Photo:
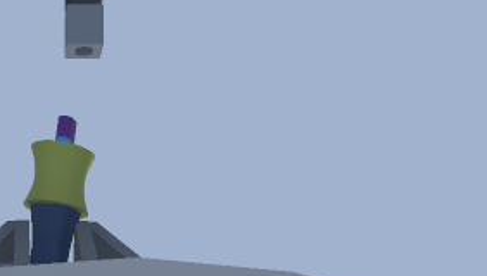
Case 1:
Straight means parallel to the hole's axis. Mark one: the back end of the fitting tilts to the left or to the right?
left

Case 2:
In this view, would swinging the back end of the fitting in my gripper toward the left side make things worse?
Yes

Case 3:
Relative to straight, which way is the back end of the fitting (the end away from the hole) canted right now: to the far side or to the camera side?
Camera side

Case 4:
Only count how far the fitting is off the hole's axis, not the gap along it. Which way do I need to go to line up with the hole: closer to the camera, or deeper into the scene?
Closer to the camera.

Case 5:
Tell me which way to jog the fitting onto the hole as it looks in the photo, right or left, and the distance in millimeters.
Right, 2.5 millimeters
